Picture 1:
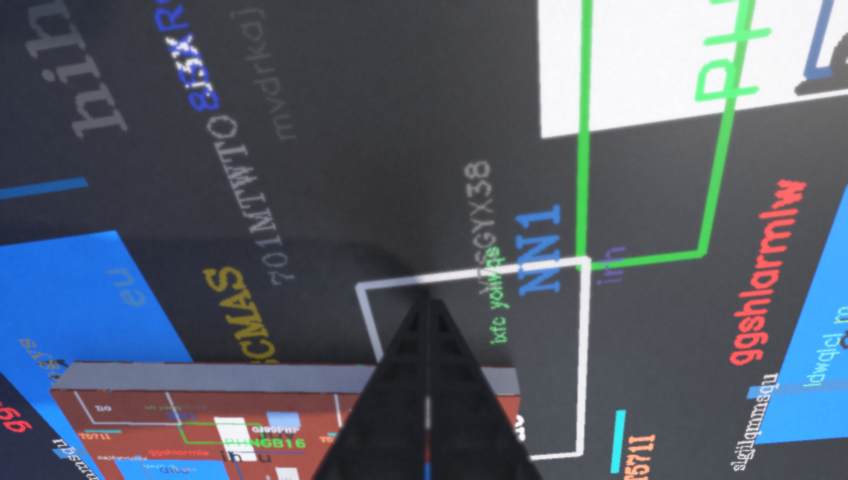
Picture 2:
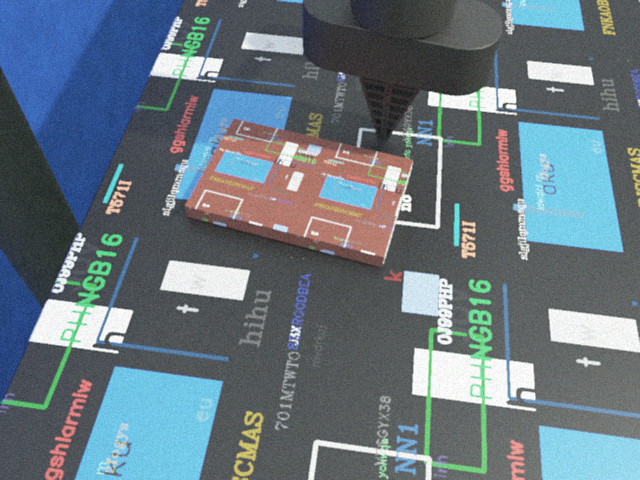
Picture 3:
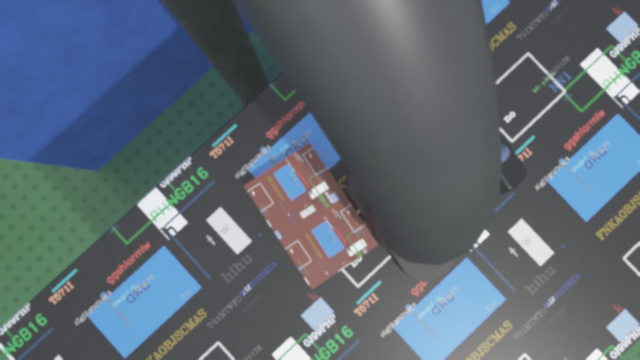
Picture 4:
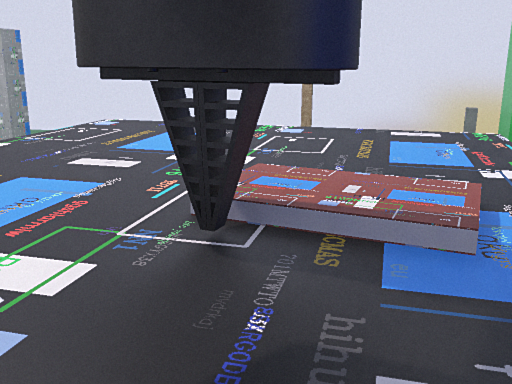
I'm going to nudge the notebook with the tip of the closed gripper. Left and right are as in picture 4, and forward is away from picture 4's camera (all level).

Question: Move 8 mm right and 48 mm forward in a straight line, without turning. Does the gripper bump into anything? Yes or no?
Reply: Yes
